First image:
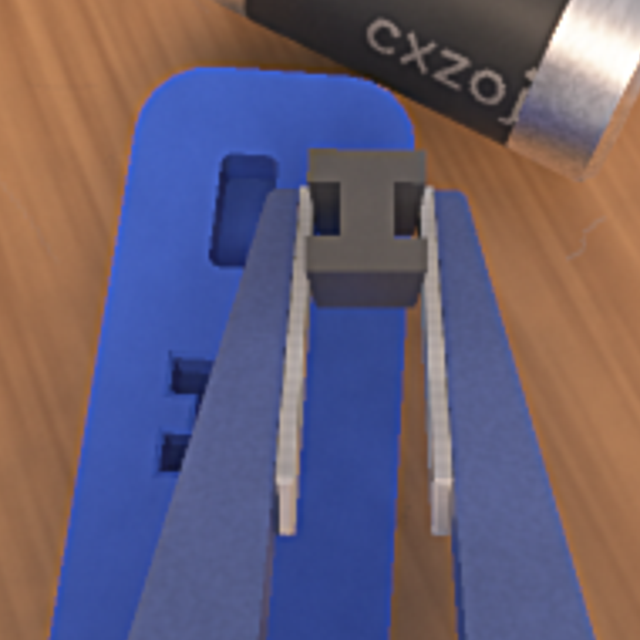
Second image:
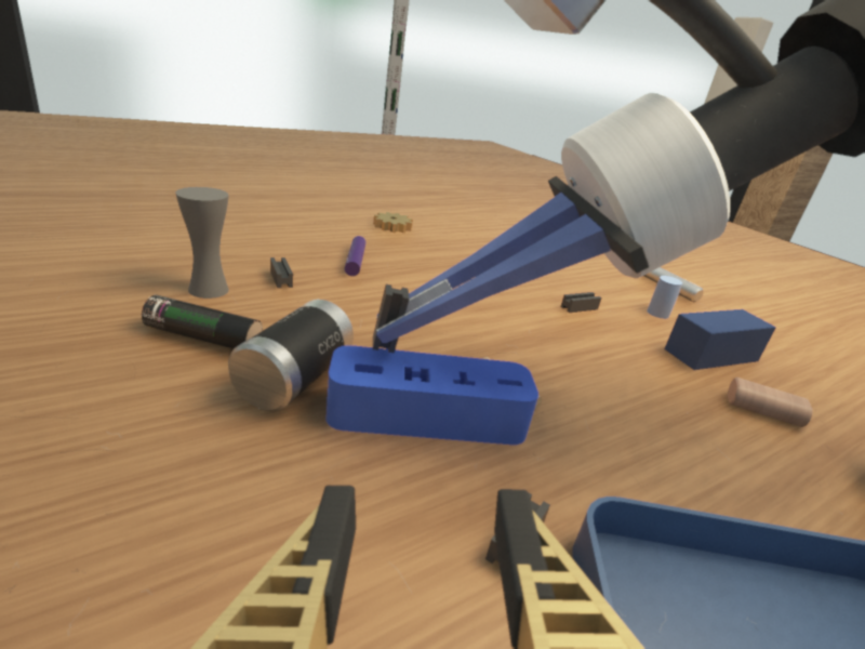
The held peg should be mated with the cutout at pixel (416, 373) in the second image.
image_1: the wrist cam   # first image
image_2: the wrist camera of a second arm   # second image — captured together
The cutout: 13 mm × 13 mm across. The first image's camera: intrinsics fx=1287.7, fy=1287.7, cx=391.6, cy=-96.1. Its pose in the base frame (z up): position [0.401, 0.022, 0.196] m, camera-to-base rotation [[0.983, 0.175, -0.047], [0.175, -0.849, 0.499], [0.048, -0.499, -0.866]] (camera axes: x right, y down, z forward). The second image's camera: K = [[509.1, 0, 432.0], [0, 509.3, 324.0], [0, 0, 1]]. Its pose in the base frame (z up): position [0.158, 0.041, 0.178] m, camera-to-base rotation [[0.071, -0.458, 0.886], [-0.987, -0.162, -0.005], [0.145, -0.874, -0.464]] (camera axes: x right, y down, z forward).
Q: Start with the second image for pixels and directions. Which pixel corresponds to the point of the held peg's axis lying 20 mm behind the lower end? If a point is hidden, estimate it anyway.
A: (391, 314)
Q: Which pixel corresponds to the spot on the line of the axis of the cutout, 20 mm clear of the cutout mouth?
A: (421, 341)
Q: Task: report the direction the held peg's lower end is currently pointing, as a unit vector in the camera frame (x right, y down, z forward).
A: [-0.26, 0.85, 0.47]
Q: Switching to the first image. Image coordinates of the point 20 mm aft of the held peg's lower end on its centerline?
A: (366, 231)
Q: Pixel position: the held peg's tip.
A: (366, 257)
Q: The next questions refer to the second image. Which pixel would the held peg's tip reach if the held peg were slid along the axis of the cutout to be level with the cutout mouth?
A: (382, 353)
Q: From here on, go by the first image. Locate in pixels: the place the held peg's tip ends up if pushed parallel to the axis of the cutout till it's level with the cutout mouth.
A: (364, 268)
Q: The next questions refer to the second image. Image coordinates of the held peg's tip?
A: (383, 345)
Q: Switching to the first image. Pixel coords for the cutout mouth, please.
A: (219, 415)
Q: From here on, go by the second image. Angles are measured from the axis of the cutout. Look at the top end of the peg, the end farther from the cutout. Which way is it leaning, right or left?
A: Right
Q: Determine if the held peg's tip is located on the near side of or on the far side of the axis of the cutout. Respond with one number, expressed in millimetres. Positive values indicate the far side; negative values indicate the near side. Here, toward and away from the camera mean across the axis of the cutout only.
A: 15.1
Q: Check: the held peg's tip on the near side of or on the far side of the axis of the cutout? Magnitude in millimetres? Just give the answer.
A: Far side, 15.1 mm
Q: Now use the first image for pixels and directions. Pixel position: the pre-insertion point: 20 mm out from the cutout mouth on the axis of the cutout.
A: (207, 386)
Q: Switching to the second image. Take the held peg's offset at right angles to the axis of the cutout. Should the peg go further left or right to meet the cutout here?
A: right
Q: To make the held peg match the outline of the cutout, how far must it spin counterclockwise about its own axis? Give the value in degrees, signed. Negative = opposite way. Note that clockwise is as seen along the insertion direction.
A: -3
